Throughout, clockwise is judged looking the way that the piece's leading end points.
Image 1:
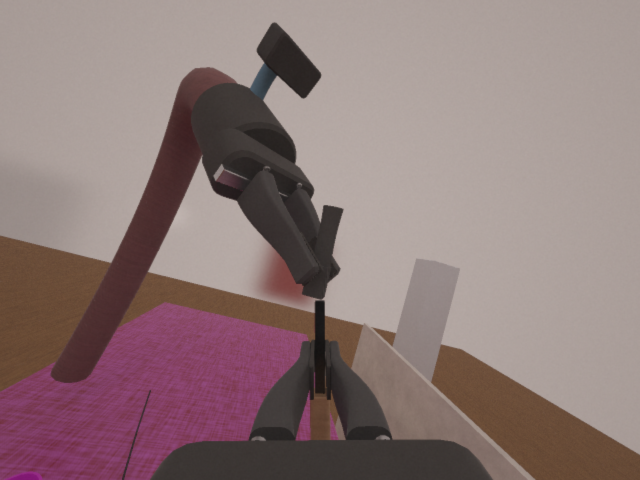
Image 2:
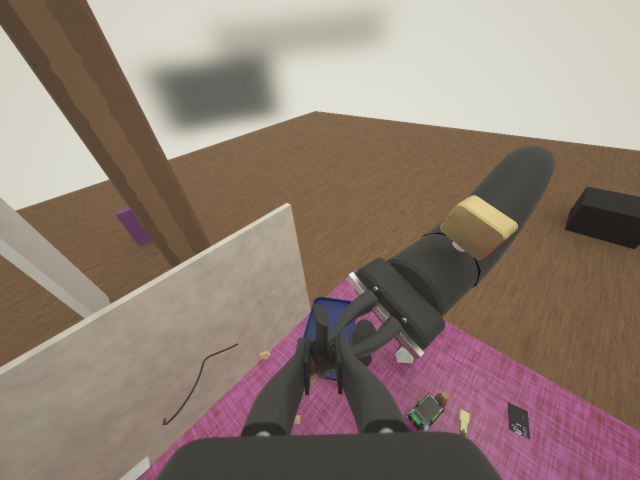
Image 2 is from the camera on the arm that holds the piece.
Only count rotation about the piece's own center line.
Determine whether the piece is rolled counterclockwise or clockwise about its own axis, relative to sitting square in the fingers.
Counterclockwise
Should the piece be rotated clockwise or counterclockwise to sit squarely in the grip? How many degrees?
25° clockwise
